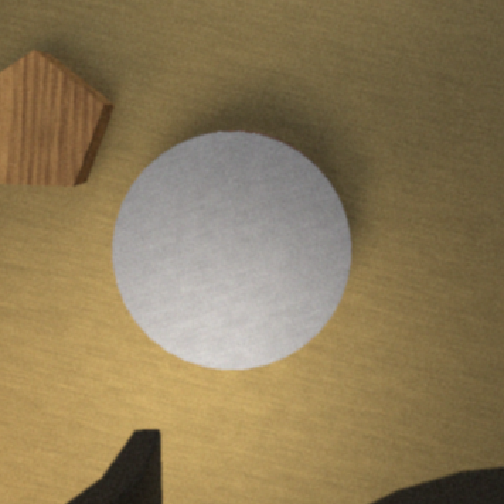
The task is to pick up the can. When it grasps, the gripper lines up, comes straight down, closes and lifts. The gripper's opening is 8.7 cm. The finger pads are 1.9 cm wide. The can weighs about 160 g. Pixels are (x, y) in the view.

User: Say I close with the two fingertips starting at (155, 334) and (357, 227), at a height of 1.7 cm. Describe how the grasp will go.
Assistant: It's held firmly, and lifts cleanly.
